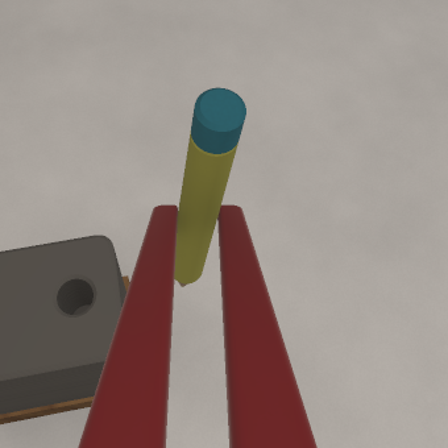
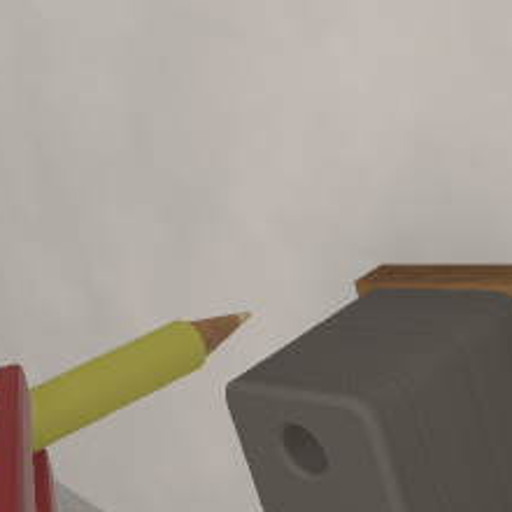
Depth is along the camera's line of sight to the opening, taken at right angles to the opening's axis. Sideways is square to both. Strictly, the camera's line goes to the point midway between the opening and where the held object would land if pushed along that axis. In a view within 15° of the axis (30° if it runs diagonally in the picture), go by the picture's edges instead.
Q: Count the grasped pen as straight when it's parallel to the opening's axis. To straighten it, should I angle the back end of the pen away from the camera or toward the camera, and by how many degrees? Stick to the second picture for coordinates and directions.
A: Away from the camera, 3 degrees

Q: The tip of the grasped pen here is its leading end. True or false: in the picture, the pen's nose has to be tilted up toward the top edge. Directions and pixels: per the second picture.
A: True

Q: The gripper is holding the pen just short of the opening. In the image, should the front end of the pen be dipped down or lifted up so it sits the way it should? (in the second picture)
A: up

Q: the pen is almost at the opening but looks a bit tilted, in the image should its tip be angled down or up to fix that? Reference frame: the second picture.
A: its tip should be angled up.

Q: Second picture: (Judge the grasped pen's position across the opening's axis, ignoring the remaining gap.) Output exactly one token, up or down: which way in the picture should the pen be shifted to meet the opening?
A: down

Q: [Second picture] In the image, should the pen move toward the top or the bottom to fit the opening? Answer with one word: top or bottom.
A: bottom

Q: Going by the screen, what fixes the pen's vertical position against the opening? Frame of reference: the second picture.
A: Bring it lower

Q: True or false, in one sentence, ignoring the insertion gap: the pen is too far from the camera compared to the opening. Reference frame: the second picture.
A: False, it is not too far from the camera.
